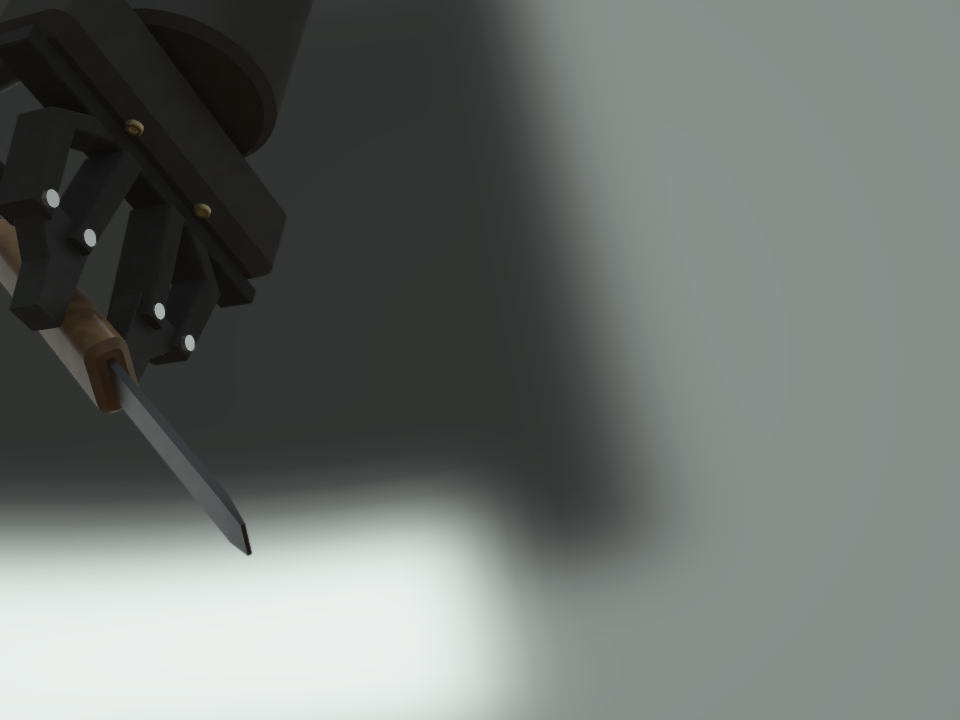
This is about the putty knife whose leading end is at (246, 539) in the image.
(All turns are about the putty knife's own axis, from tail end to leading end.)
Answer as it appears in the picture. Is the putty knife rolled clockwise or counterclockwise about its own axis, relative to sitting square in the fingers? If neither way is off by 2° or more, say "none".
clockwise

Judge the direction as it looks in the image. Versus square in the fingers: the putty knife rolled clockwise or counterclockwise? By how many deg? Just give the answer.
clockwise, 24°

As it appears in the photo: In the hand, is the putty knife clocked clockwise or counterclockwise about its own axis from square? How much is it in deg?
clockwise, 24°
